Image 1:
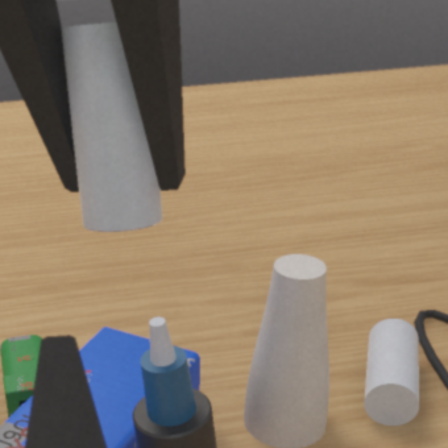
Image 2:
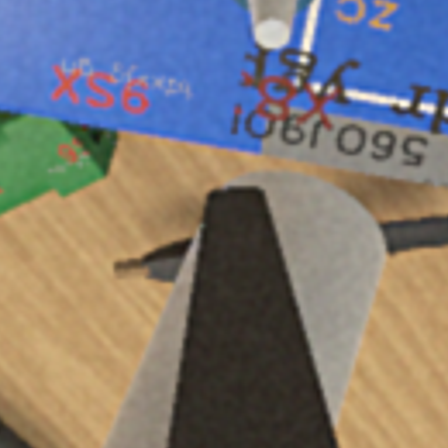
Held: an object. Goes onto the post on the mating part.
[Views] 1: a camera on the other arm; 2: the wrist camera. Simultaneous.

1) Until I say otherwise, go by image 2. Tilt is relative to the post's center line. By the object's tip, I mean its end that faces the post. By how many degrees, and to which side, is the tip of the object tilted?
15.0° to the right
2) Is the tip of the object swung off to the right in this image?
Yes.
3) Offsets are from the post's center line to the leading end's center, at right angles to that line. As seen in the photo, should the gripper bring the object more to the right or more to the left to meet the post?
It should bring it more to the left.
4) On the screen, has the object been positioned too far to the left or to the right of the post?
It has been positioned too far to the right.
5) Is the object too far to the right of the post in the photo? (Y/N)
Y
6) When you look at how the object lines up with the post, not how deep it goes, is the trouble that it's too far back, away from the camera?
Yes
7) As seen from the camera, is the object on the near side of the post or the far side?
far
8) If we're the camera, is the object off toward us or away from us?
away from us
